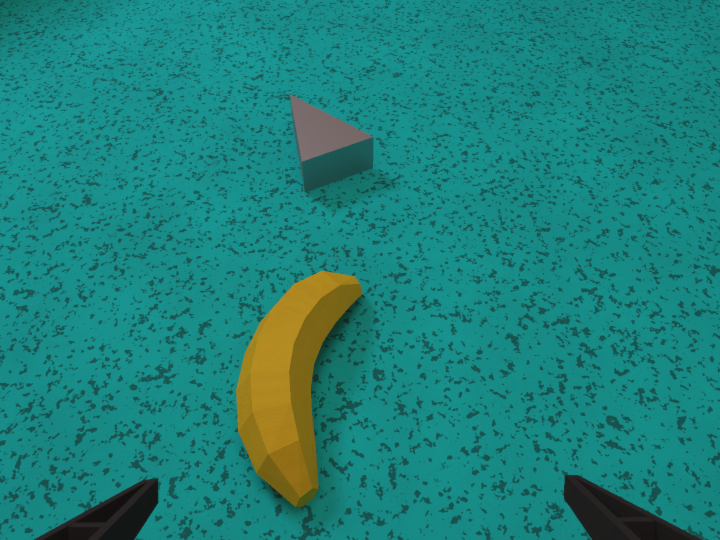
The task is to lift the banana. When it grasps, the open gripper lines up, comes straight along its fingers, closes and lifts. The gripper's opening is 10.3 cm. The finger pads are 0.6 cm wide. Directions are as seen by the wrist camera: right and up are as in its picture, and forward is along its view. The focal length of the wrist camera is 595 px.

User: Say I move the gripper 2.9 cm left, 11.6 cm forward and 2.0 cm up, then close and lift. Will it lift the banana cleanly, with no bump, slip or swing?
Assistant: Yes.

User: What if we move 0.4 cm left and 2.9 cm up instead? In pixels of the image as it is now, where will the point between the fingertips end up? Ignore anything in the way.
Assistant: (347, 373)

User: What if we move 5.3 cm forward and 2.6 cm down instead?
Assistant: (360, 508)
